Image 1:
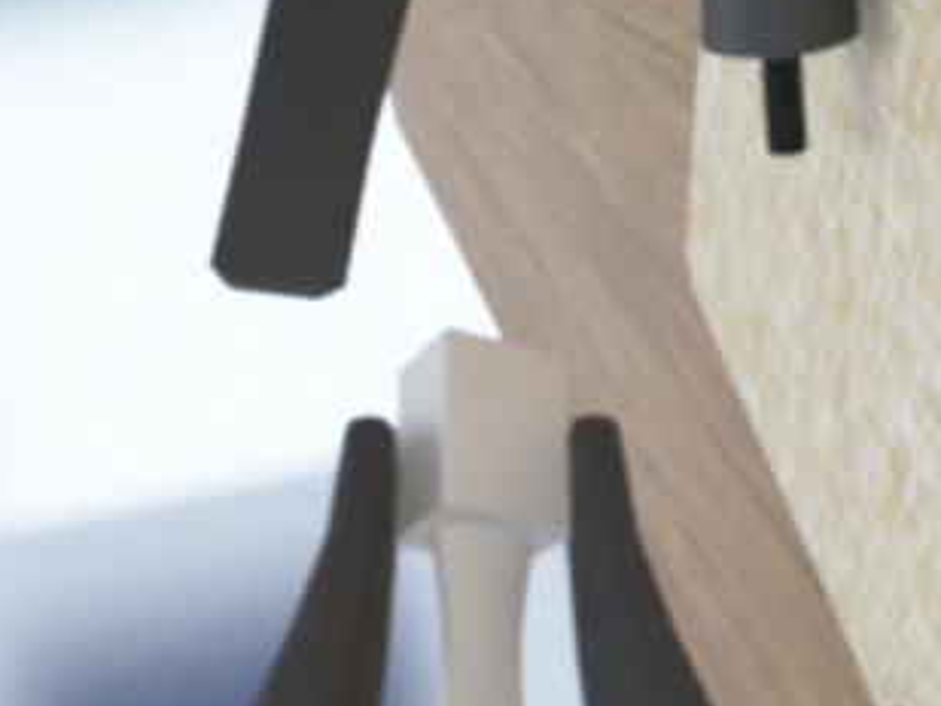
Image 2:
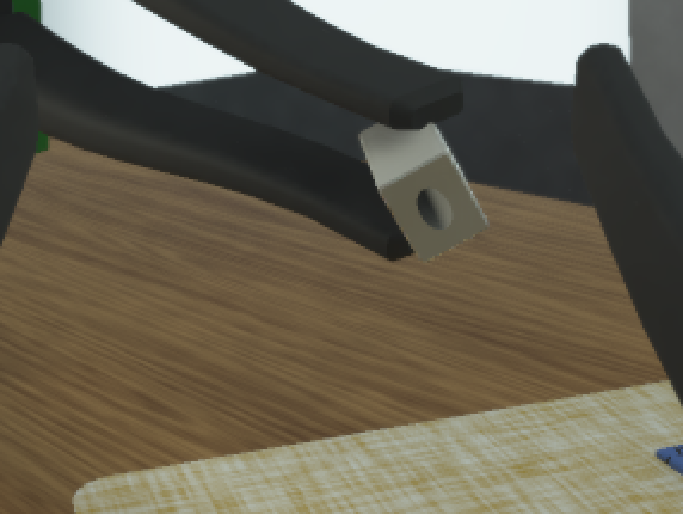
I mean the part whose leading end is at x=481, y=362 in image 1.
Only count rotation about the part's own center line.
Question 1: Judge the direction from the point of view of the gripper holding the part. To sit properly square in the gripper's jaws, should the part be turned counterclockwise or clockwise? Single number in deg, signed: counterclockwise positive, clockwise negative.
28.8

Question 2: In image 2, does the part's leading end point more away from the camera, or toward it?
toward

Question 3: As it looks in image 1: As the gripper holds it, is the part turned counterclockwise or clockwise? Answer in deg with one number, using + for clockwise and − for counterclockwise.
28.8

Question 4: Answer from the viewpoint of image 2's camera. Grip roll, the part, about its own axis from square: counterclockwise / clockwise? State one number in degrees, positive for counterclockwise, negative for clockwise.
28.8
